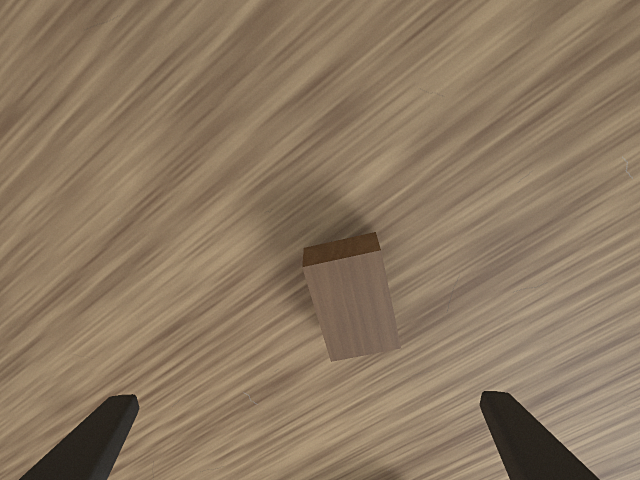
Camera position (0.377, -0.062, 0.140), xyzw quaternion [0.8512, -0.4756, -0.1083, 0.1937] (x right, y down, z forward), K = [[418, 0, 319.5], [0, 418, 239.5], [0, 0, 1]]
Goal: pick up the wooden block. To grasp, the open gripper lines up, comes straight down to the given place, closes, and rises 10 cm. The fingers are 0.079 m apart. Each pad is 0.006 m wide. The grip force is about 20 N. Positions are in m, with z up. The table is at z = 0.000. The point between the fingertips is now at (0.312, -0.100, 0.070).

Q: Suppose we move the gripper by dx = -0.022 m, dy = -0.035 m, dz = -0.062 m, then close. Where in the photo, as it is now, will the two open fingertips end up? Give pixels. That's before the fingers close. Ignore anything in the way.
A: (260, 349) and (457, 347)

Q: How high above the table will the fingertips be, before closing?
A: 0.008 m

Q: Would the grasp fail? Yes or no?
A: Yes

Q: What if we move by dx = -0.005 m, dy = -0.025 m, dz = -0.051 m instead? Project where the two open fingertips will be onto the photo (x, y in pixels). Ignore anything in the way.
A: (254, 325) and (475, 323)

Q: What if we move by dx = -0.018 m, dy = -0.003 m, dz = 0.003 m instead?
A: (118, 462) and (444, 459)

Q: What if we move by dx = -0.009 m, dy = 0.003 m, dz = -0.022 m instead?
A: (145, 356) and (423, 353)

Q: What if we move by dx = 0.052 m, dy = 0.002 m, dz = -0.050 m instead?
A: (264, 155) and (534, 151)

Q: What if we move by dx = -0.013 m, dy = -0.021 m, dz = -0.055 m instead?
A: (237, 329) and (449, 327)

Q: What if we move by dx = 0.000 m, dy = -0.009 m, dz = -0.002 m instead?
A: (177, 410) and (507, 407)
